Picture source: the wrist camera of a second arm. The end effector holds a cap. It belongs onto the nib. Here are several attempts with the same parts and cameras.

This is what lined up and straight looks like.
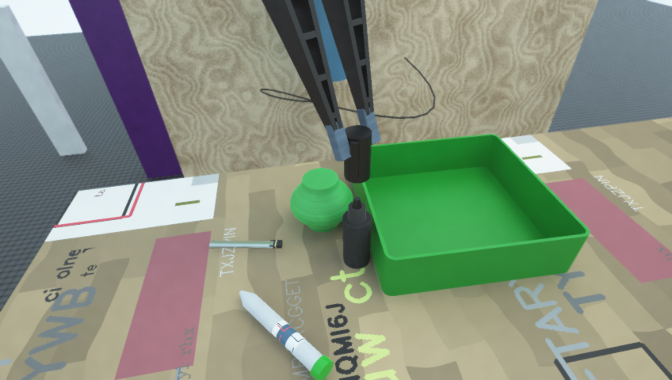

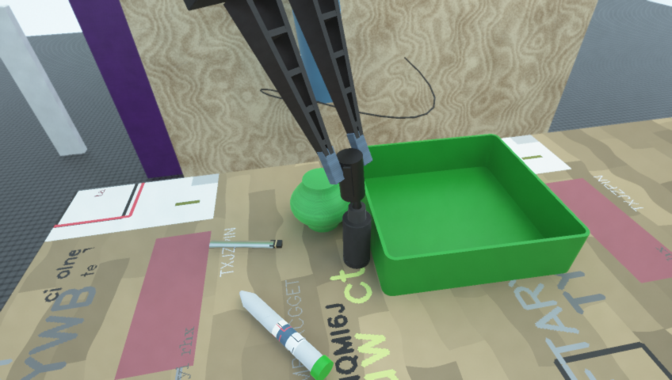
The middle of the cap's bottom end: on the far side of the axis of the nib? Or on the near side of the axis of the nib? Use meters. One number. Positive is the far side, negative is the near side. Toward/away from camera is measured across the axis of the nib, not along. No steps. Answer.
+0.0012
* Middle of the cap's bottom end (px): x=352, y=194
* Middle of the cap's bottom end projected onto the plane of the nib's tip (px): x=352, y=197
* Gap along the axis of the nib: 0.0029 m

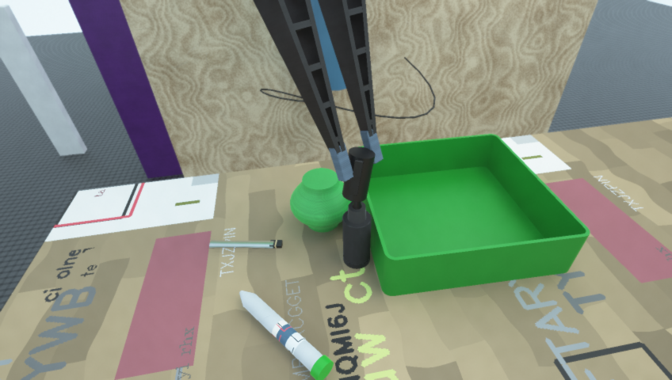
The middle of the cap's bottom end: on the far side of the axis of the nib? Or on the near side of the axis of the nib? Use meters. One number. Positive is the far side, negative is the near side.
+0.0001
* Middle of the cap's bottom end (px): x=354, y=195
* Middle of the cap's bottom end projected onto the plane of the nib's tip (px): x=354, y=198
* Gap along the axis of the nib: 0.0030 m

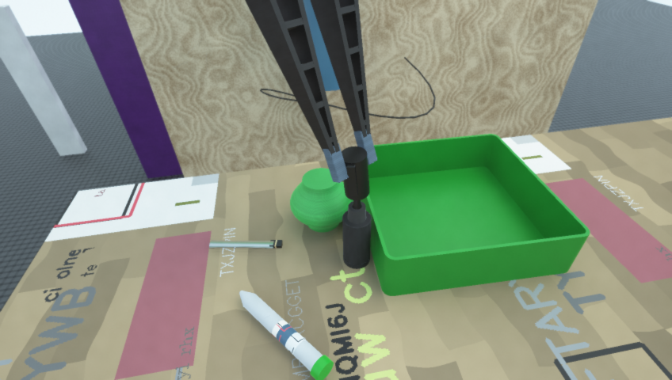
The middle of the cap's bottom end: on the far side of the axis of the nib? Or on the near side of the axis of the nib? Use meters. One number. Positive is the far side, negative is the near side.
+0.0019
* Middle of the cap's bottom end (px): x=357, y=191
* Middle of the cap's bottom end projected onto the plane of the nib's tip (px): x=357, y=196
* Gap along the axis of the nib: 0.0046 m

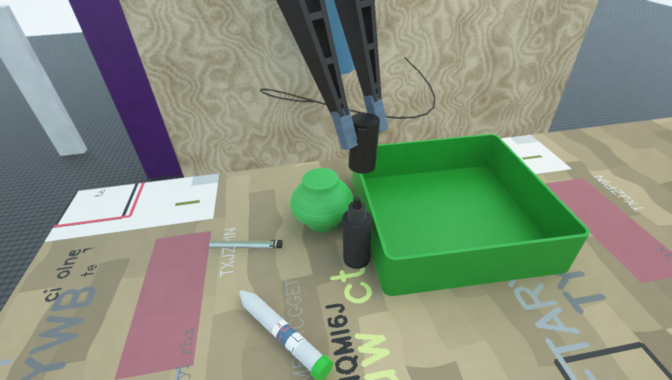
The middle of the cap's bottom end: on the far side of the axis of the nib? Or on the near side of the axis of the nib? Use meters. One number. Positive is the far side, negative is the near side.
-0.0028
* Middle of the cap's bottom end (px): x=361, y=166
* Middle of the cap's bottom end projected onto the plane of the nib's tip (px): x=361, y=201
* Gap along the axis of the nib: 0.0300 m

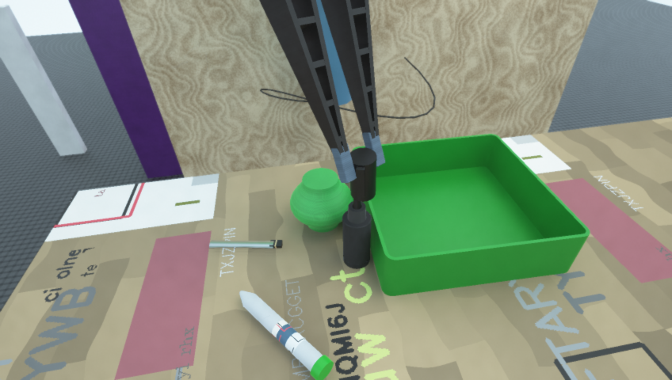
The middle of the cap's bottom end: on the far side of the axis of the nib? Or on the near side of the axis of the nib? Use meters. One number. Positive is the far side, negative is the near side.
+0.0006
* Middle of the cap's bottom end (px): x=363, y=192
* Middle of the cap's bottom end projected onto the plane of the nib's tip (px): x=363, y=198
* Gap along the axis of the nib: 0.0050 m

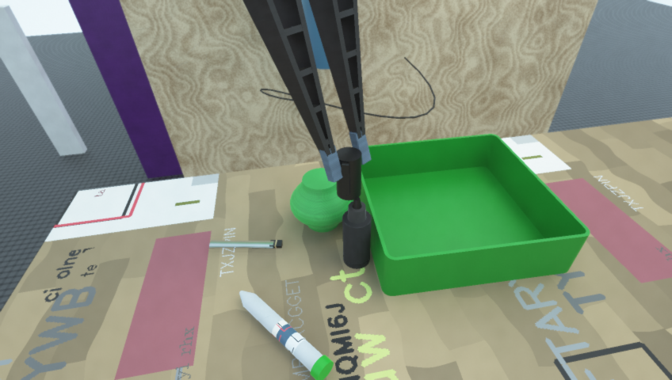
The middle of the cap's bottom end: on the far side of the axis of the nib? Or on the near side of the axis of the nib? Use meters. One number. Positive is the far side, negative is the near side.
+0.0063
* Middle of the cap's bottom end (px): x=348, y=192
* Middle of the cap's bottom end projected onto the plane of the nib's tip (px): x=348, y=193
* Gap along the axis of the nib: 0.0002 m

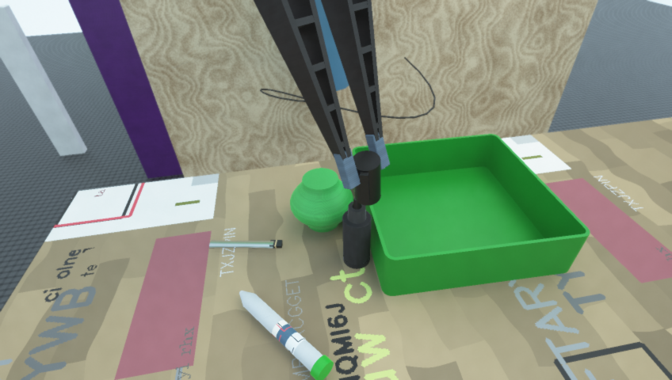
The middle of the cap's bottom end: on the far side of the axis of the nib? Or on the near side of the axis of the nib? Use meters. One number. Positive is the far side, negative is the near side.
-0.0071
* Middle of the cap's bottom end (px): x=367, y=195
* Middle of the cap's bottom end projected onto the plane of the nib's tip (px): x=367, y=205
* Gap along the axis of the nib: 0.0088 m
